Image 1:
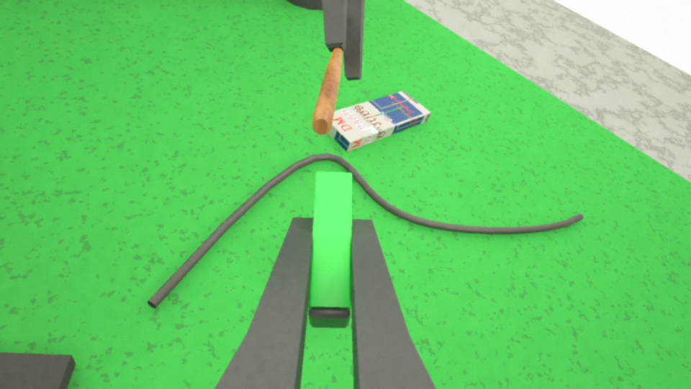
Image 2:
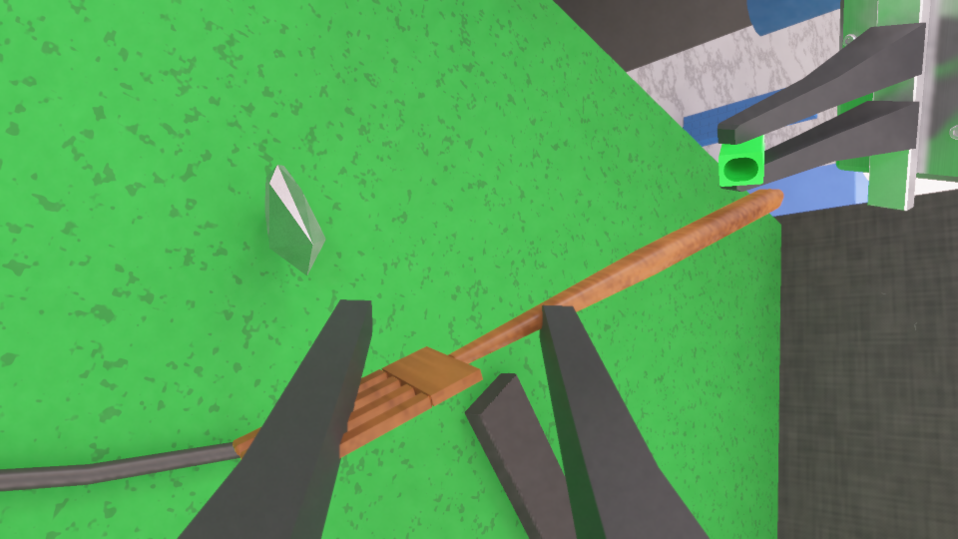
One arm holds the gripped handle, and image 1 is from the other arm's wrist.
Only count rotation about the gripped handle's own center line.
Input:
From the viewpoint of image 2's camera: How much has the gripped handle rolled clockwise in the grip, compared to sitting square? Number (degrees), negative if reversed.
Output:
-27

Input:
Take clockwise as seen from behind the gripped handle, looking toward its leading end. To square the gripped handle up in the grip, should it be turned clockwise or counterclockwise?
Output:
clockwise

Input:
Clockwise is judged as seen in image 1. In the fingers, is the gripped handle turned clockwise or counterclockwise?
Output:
clockwise

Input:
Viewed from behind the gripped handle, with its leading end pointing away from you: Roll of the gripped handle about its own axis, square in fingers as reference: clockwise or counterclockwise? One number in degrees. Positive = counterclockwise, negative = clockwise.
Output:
27
